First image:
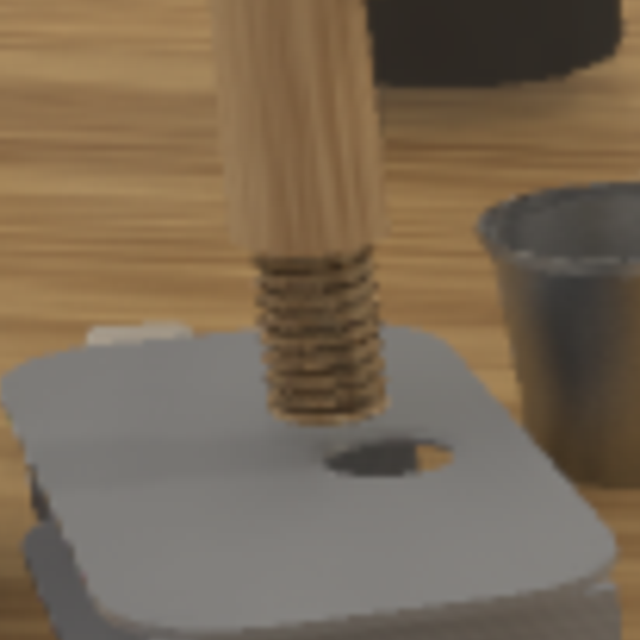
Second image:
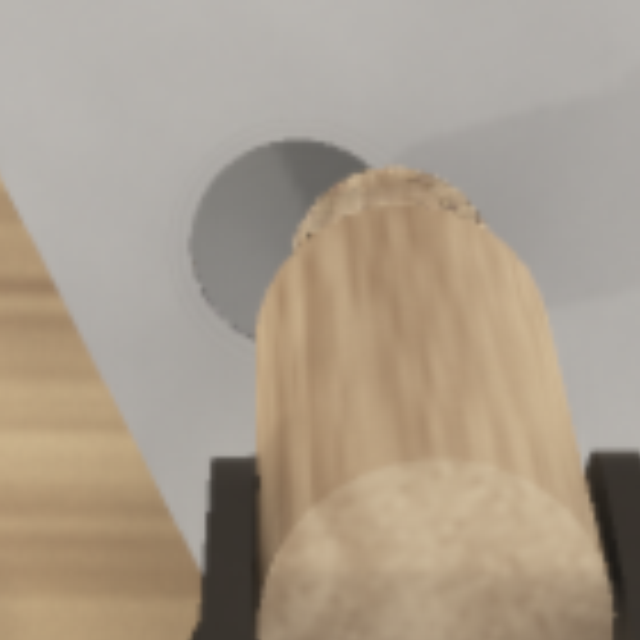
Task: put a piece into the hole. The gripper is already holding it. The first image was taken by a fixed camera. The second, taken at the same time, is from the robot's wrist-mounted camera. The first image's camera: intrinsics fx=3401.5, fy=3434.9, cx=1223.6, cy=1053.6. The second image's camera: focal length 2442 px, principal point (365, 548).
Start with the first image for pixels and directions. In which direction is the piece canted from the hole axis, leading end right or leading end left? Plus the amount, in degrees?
0°

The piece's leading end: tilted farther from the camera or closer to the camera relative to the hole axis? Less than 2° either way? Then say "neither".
neither

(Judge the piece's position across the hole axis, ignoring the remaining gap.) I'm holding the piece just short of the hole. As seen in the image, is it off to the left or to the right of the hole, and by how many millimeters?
To the left, 7 mm

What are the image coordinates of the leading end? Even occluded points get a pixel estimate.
(328, 409)

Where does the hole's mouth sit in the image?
(388, 451)

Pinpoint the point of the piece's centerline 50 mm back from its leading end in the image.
(288, 14)

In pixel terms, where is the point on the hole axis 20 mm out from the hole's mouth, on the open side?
(373, 300)

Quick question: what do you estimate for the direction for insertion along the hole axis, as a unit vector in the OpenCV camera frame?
[-0.02, 0.88, 0.47]

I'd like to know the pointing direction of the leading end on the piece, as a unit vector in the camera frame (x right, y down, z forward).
[-0.02, 0.88, 0.47]

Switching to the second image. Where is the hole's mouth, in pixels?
(298, 249)

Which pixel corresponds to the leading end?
(392, 264)

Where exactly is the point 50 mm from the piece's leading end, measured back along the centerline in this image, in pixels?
(419, 484)

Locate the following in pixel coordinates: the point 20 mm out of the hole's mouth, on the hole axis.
(297, 318)

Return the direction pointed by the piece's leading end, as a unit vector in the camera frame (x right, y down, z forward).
[-0.02, -0.36, 0.93]

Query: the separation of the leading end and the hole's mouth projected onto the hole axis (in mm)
6 mm

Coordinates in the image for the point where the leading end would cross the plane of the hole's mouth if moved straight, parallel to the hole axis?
(390, 247)

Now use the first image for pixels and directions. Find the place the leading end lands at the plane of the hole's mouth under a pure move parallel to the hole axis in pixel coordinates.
(332, 450)
